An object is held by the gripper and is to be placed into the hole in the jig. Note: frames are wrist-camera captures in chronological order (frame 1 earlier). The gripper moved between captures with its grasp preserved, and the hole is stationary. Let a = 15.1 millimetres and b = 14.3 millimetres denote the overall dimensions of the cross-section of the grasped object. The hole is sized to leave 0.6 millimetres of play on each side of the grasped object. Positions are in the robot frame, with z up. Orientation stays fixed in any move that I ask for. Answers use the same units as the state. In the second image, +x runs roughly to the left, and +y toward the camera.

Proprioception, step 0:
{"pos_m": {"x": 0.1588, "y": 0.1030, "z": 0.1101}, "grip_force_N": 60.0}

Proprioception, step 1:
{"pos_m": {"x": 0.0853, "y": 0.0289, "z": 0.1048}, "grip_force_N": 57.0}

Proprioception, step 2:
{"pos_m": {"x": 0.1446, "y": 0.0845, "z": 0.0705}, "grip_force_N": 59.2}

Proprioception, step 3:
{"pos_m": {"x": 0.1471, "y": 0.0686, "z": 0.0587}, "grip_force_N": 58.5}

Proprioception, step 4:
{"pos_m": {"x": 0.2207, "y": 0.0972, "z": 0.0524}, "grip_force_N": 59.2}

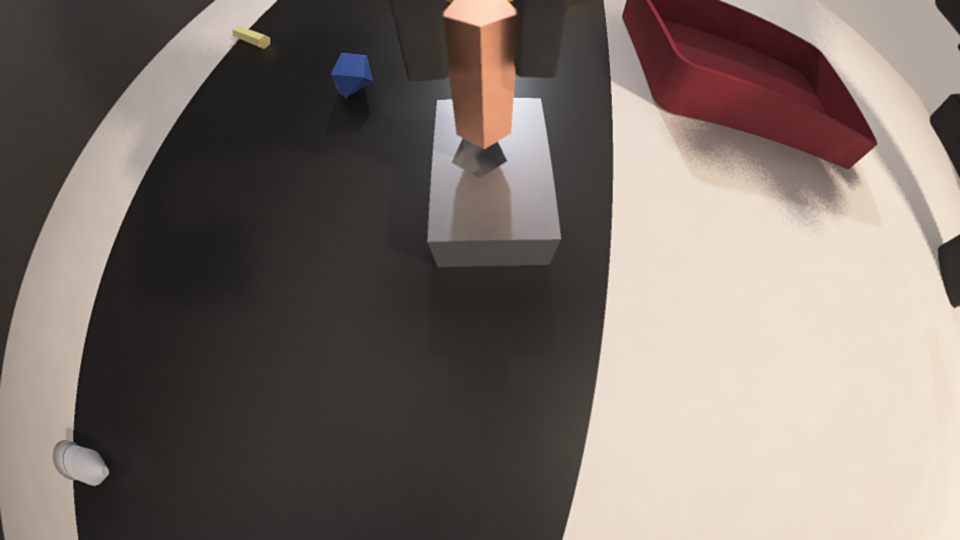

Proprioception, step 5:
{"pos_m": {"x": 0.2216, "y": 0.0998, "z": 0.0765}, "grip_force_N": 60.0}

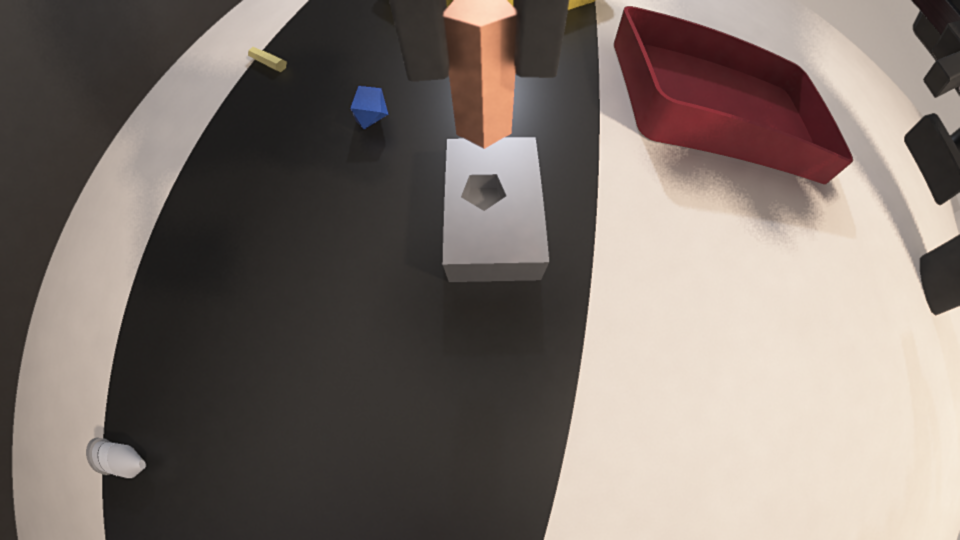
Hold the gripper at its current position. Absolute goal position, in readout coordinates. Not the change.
{"x": 0.2216, "y": 0.0998, "z": 0.0765}
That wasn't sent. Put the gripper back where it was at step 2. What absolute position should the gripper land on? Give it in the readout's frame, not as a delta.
{"x": 0.1446, "y": 0.0845, "z": 0.0705}
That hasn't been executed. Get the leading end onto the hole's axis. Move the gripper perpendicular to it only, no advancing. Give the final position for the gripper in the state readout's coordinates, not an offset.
{"x": 0.2221, "y": 0.0998, "z": 0.0765}
